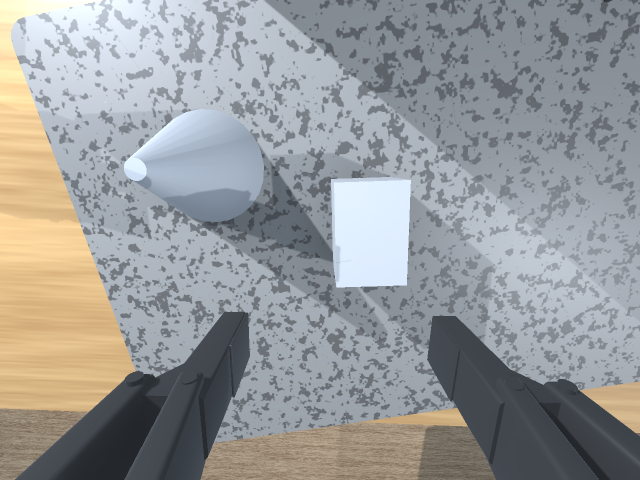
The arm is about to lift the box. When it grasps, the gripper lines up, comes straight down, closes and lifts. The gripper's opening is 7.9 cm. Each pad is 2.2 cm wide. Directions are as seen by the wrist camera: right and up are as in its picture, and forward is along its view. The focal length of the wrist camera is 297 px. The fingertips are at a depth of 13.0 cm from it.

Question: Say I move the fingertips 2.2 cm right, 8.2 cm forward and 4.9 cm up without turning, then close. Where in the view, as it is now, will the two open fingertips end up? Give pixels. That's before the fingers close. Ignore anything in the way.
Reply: (306, 229) and (417, 231)

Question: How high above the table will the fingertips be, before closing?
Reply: 1.0 cm

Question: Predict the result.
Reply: It's held firmly, and lifts cleanly.

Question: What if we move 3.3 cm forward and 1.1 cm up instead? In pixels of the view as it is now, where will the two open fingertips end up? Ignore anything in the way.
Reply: (263, 294) and (407, 297)

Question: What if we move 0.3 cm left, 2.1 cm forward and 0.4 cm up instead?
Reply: (253, 314) and (408, 317)
